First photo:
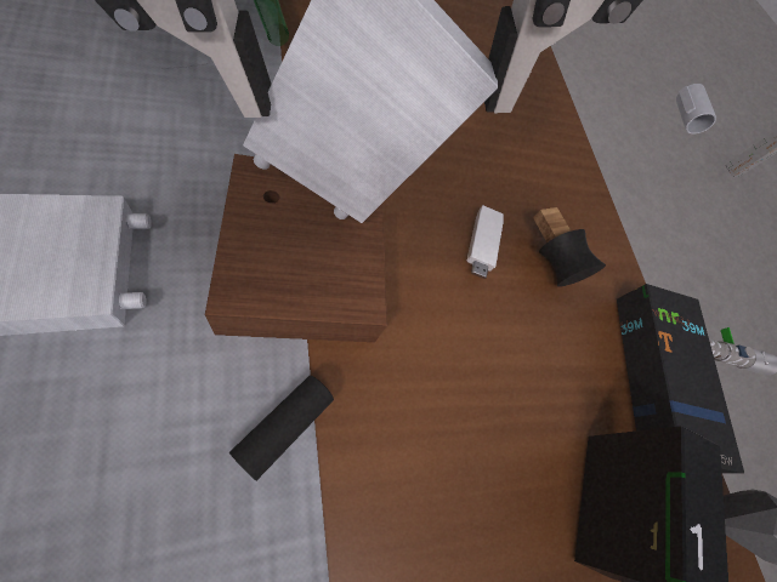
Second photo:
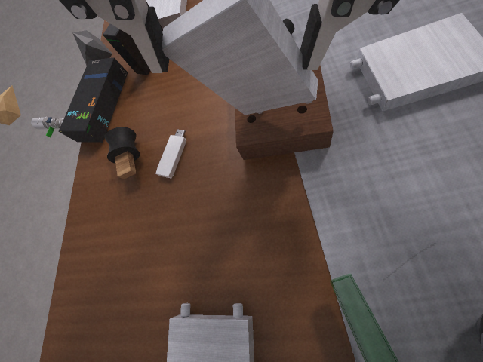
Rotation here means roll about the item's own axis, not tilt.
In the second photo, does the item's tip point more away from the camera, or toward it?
away
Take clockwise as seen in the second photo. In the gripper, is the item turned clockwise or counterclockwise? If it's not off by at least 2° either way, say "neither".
clockwise
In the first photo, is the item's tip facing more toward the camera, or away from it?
away
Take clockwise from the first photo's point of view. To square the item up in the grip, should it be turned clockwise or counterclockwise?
counterclockwise
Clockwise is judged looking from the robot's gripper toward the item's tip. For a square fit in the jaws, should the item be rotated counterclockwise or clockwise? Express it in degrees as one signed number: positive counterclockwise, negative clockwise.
12
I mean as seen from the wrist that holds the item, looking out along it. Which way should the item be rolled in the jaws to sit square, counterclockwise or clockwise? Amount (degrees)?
counterclockwise, 12°
